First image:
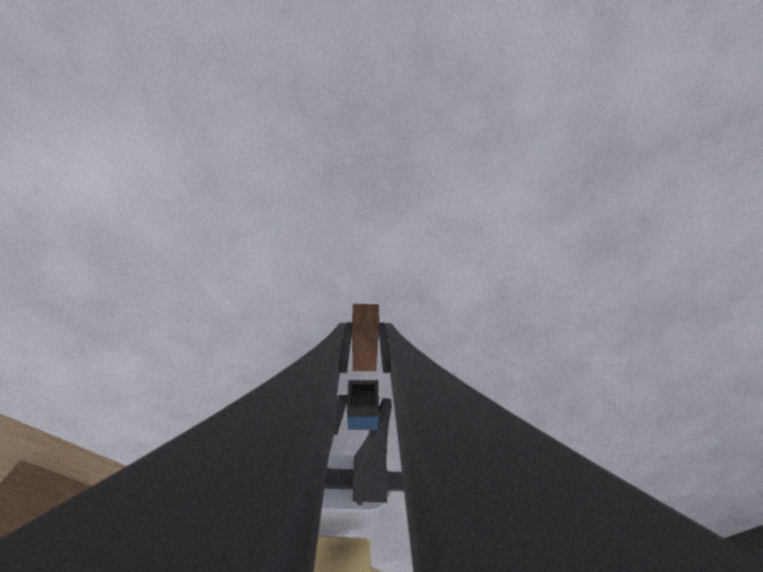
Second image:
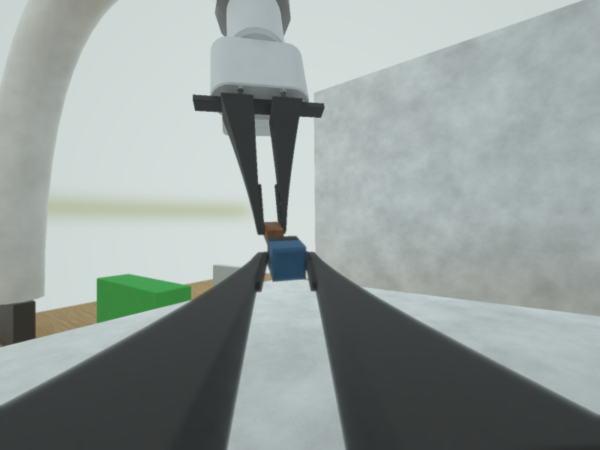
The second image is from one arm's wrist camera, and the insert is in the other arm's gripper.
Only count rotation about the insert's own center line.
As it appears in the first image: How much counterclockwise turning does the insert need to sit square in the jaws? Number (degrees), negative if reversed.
0
